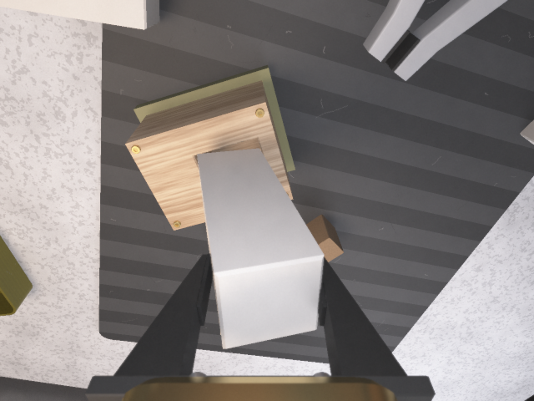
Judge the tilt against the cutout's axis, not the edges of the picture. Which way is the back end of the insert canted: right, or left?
It's canted right.
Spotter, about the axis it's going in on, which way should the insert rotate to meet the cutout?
Counterclockwise
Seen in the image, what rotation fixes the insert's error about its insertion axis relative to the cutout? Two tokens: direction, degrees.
anticlockwise 16
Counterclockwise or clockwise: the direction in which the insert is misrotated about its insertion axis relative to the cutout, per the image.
clockwise
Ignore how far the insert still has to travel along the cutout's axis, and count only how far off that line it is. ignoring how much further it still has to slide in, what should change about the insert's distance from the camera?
make it farther
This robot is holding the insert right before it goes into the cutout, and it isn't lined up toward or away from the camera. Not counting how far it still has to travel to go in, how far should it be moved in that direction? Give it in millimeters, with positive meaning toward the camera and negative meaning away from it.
-6.2 mm
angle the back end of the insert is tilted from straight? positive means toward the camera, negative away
+5°
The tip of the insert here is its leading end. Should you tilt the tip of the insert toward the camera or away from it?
toward
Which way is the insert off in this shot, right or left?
It's off to the left.
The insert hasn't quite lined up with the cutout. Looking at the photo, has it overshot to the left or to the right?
It has overshot to the left.
